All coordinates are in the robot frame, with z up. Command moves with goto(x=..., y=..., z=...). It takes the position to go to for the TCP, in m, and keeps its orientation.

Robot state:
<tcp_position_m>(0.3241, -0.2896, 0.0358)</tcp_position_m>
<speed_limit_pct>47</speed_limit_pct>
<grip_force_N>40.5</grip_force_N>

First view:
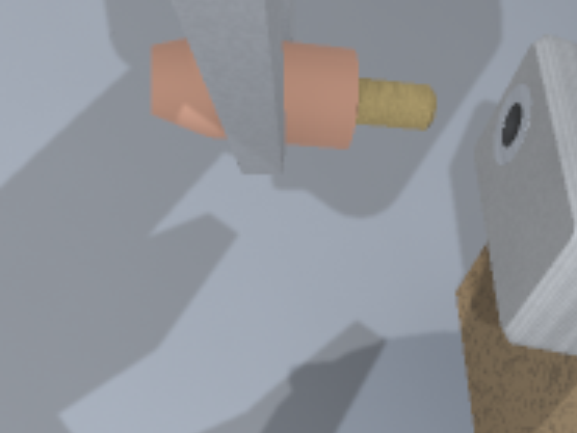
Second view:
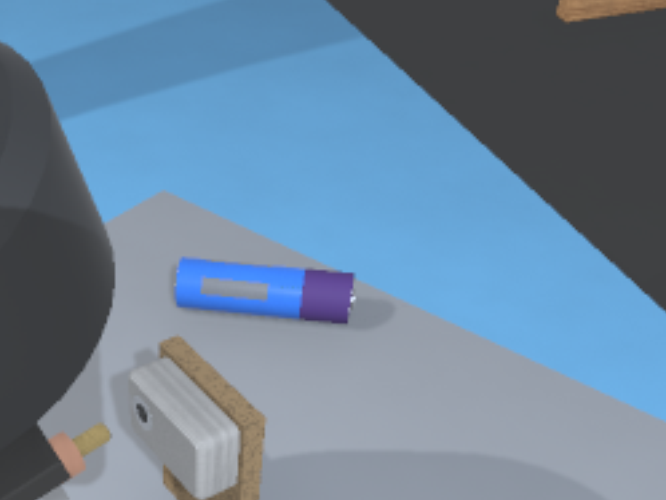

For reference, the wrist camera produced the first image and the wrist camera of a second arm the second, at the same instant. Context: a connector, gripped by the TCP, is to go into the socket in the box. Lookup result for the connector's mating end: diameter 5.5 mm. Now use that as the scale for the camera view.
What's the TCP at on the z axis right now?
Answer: 0.0358
